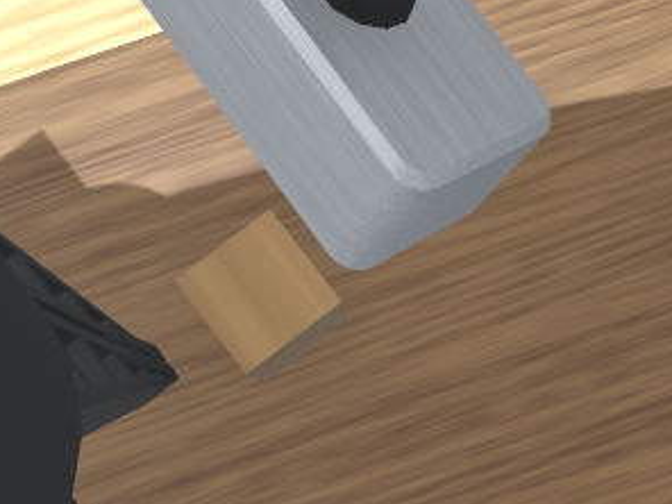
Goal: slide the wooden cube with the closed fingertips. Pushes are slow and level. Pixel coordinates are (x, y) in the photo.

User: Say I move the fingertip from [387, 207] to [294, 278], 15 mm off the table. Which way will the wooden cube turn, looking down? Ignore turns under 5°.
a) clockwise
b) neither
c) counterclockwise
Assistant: b
